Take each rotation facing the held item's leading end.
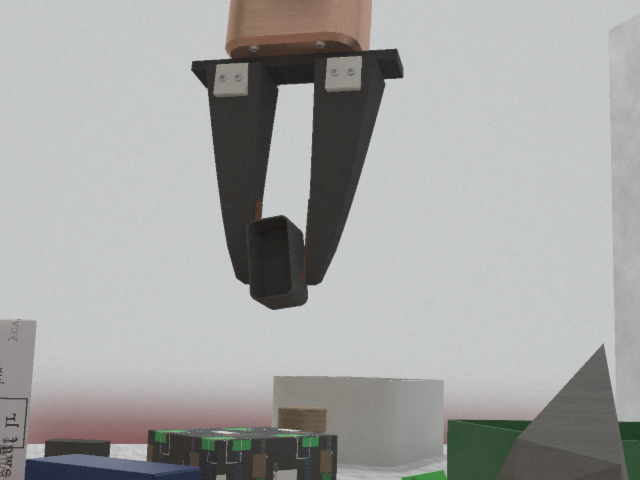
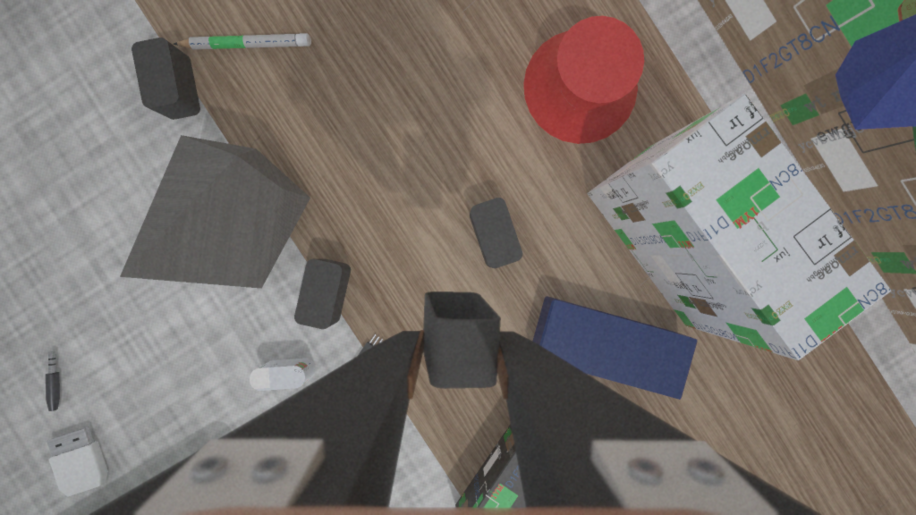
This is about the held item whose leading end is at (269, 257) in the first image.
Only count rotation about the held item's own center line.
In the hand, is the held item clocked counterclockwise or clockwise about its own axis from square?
Counterclockwise
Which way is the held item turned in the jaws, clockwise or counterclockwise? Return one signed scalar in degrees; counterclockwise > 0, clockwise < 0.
9
